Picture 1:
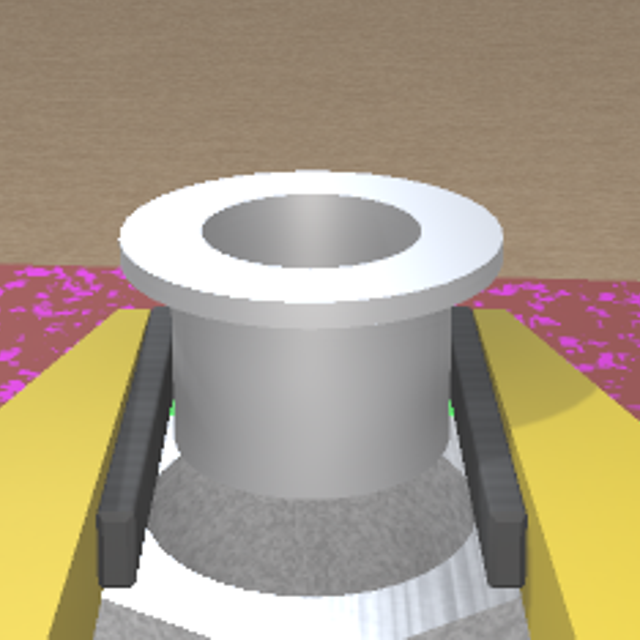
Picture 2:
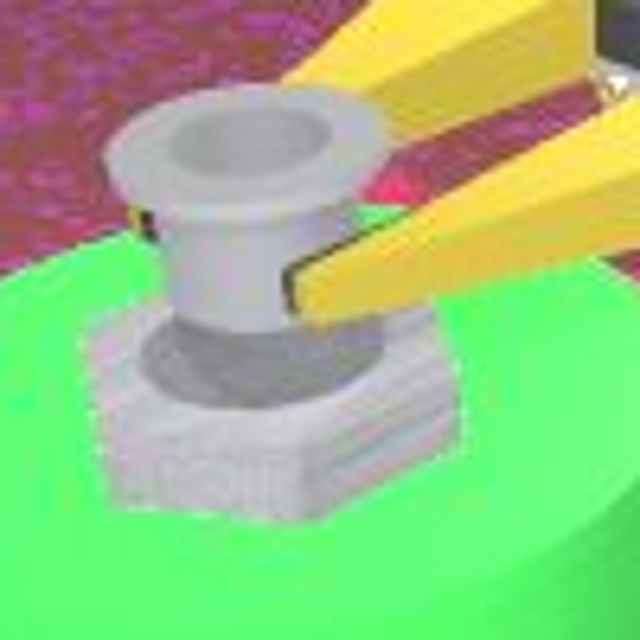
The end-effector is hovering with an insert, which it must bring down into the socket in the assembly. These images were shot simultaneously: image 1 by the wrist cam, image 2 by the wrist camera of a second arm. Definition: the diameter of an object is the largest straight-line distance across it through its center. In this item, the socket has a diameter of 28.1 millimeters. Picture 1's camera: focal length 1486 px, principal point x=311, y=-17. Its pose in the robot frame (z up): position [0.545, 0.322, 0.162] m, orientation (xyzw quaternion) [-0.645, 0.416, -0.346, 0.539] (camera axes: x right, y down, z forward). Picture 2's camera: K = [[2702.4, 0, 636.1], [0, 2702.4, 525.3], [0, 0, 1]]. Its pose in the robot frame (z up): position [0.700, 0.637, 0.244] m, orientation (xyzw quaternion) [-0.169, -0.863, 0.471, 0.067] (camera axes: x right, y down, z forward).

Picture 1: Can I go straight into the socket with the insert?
Yes. It's lined up and straight, so push it straight in.
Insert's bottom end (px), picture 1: x=311, y=428
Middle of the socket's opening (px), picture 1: x=310, y=500
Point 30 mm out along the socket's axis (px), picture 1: x=310, y=159
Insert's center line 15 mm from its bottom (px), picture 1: x=311, y=255
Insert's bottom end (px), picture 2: x=268, y=281
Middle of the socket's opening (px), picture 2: x=264, y=346
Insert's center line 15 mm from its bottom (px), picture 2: x=251, y=160
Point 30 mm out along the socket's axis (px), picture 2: x=230, y=101
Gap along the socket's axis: 7 mm
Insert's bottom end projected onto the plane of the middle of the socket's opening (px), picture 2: x=275, y=340
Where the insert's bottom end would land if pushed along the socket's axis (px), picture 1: x=312, y=511
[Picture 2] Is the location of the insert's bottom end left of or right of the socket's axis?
Right
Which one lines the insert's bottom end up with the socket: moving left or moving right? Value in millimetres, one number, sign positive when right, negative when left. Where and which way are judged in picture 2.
-1
